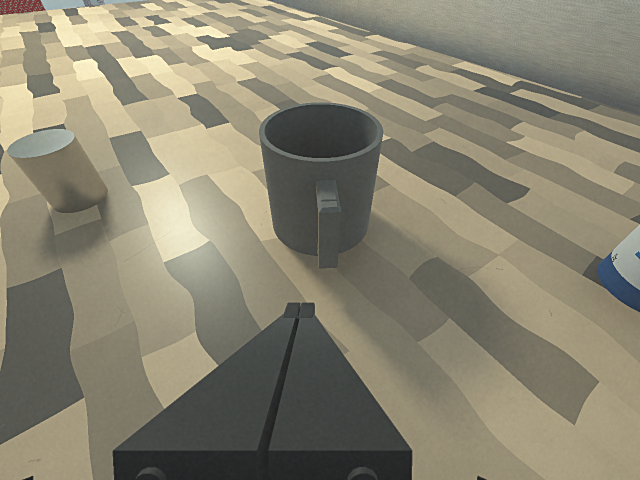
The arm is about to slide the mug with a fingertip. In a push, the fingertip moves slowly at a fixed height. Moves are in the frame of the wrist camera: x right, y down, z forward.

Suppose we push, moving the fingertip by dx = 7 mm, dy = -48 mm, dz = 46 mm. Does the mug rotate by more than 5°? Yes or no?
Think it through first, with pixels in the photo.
The push goes from (301, 313) to (315, 228).
In the photo, it goes mostly up.
The center of mass is at (321, 191). Projected to the push's height, it's at (321, 198).
The push's line passes through the center of mass.
Pushing up, through the center of mass, slides it with almost no turn.
Answer: No
